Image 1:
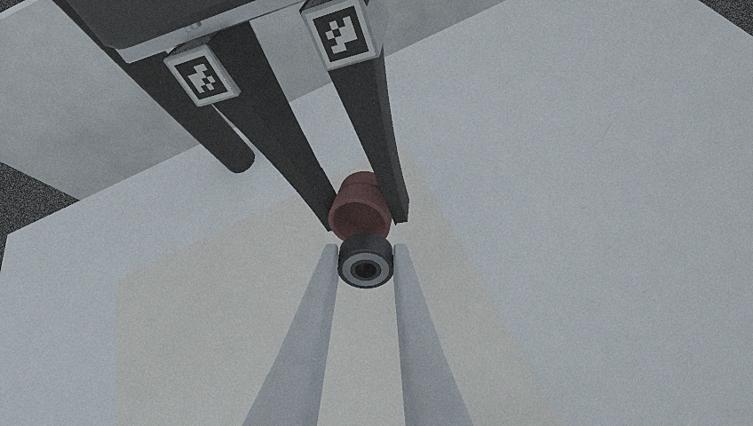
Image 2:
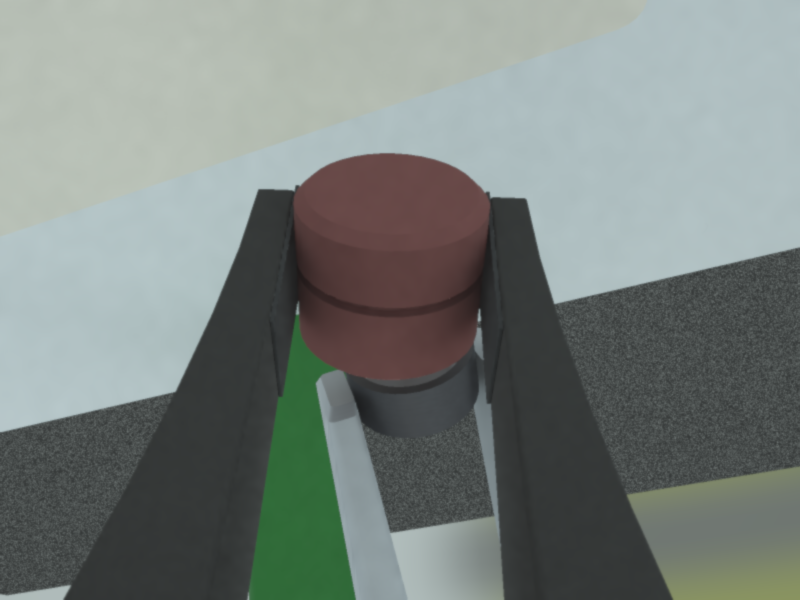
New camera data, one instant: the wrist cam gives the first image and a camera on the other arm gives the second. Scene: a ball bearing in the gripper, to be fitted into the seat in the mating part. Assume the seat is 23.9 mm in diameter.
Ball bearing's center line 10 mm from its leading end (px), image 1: (365, 269)
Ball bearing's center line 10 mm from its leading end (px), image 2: (415, 390)
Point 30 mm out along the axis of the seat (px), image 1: (342, 274)
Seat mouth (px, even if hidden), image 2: (388, 324)
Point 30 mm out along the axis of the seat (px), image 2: (384, 456)
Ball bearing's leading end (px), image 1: (366, 252)
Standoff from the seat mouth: 11 mm
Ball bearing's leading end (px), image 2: (407, 348)
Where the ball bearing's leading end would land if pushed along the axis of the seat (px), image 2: (409, 298)
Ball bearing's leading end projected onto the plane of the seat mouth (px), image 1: (370, 236)
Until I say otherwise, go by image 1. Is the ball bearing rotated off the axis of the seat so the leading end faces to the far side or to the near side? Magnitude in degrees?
Far side, 4 degrees
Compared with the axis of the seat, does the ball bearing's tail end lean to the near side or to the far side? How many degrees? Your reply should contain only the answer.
Near side, 4 degrees
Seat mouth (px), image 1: (358, 224)
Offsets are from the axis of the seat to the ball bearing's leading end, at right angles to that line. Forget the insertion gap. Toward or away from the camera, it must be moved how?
Toward the camera
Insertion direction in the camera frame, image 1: [0.17, -0.63, 0.76]
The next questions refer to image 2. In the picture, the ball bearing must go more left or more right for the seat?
More left
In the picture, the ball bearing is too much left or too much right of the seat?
Too much right
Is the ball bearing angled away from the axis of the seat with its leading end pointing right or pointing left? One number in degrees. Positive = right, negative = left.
-10
